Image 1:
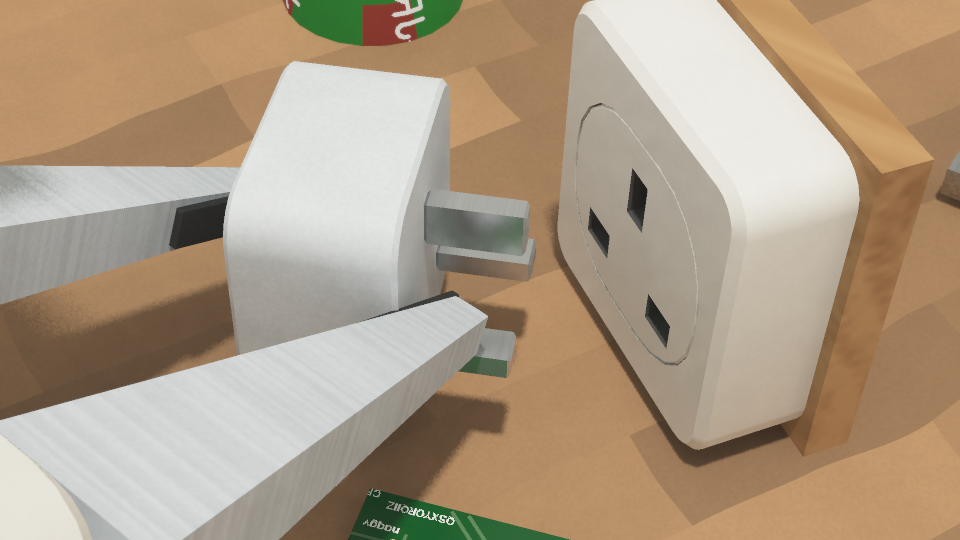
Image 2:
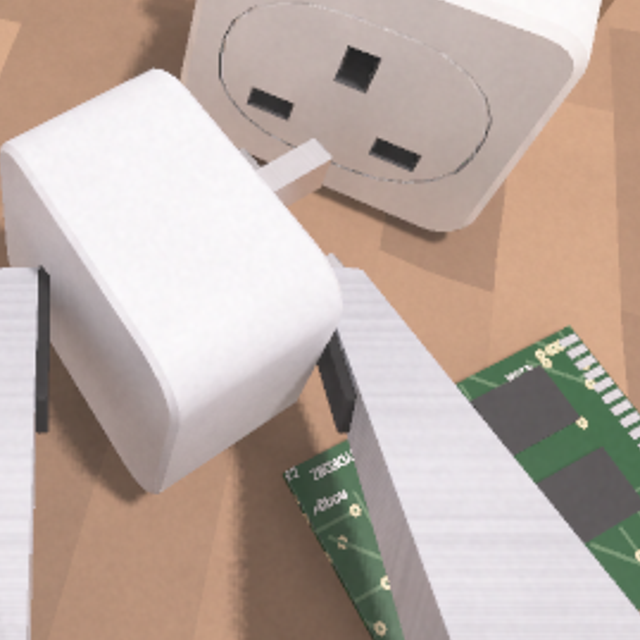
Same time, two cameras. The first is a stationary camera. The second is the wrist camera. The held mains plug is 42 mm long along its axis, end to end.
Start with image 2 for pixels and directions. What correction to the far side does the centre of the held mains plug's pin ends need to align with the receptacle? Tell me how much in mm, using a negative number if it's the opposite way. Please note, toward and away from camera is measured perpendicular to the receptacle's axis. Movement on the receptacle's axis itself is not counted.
0.0
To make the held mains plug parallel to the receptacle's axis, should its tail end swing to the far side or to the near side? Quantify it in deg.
0°
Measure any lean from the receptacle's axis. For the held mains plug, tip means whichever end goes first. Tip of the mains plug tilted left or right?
Right
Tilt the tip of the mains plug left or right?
Left
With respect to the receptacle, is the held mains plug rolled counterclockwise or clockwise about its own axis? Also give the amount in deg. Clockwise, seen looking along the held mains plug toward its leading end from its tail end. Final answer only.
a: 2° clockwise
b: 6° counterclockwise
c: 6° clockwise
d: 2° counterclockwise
d
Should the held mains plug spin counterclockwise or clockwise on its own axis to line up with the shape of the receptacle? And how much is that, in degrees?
Clockwise, 2°
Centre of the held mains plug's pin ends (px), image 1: [525, 264]
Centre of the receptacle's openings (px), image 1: [632, 234]
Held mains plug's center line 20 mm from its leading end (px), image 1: [401, 247]
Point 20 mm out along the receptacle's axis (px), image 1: [518, 266]
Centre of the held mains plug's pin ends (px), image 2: [309, 187]
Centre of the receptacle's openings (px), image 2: [345, 97]
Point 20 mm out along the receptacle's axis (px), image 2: [307, 194]
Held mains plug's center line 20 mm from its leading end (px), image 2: [203, 249]
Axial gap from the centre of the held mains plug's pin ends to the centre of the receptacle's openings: 18.8 mm
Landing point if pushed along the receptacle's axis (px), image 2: [345, 97]
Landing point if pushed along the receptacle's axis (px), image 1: [632, 234]
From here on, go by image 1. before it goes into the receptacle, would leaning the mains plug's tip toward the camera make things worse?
yes
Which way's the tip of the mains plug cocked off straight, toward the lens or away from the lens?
Toward
